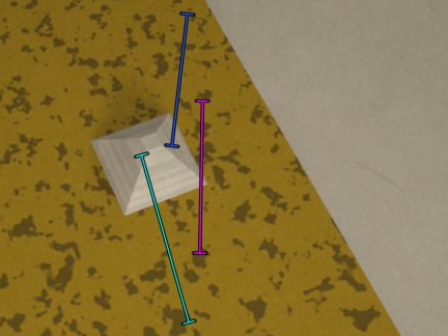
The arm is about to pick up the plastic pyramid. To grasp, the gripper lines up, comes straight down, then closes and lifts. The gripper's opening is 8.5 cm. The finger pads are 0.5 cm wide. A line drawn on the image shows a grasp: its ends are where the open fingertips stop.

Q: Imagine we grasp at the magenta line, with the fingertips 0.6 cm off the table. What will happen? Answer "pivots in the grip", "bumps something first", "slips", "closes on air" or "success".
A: closes on air
